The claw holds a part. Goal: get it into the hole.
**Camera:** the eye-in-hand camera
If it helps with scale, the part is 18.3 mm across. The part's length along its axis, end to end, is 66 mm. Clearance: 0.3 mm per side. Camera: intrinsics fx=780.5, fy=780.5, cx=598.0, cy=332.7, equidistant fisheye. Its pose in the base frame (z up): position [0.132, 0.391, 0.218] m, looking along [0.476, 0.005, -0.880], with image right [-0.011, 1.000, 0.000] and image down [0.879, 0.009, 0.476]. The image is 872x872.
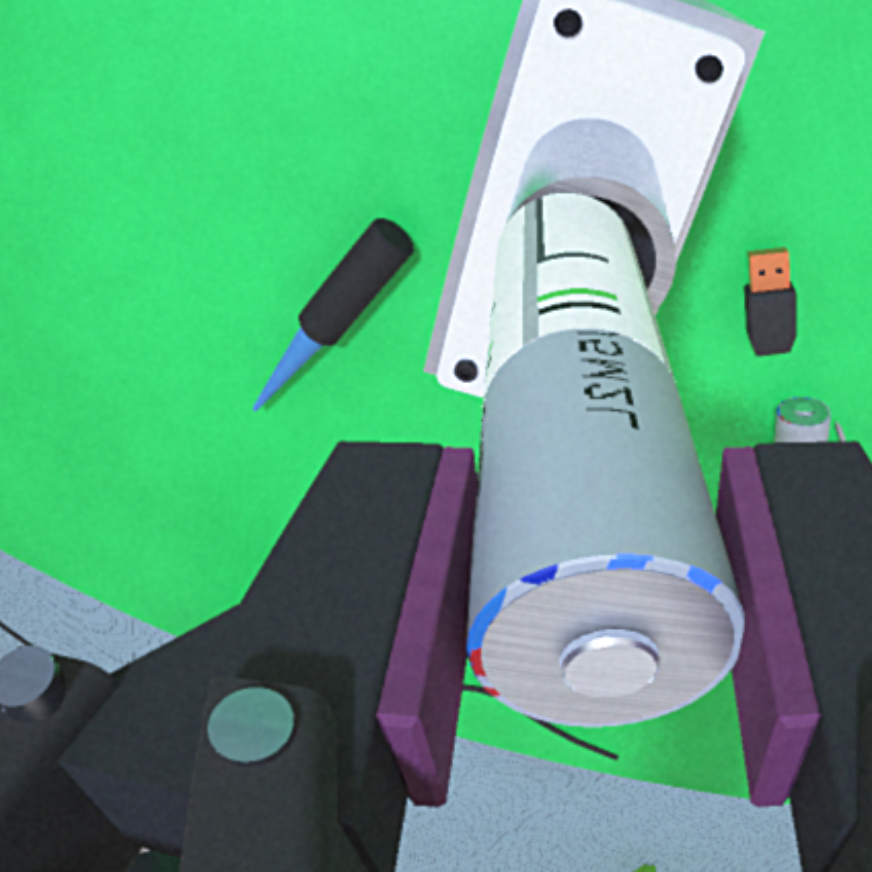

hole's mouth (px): (587, 261)
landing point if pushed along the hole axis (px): (564, 254)
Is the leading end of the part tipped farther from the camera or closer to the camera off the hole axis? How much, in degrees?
0 deg
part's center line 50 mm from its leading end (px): (591, 506)
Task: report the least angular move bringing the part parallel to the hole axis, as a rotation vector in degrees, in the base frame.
[5, 0, 0]
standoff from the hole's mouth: 0.8 mm
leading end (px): (564, 256)
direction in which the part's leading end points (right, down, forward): [-0.08, -0.48, 0.87]
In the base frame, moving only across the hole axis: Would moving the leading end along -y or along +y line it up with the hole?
+y
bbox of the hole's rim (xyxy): [518, 196, 656, 322]
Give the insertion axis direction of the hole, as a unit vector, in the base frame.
[0.00, 0.00, -1.00]
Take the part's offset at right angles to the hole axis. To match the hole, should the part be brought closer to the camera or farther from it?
Farther
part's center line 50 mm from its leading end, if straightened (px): (540, 505)
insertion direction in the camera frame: [0.00, -0.48, 0.88]
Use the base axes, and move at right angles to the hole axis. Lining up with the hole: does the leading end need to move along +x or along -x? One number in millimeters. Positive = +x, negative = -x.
1.1
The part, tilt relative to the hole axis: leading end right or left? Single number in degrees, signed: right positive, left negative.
-5
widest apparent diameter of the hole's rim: 138 px
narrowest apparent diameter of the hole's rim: 126 px
